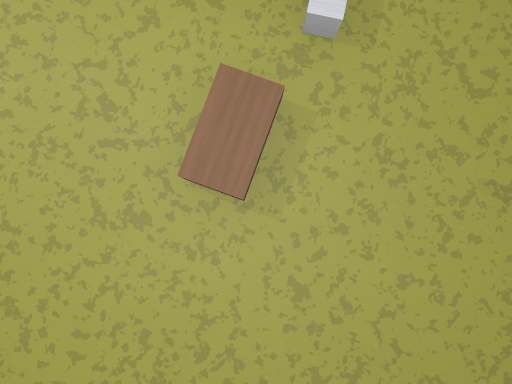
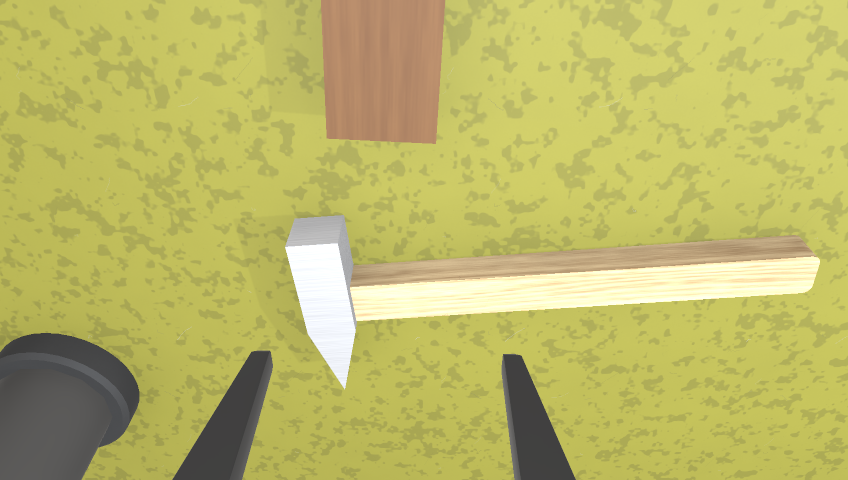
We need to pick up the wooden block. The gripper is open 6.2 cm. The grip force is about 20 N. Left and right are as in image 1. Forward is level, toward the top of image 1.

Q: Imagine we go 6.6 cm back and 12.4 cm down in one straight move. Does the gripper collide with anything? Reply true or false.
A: false
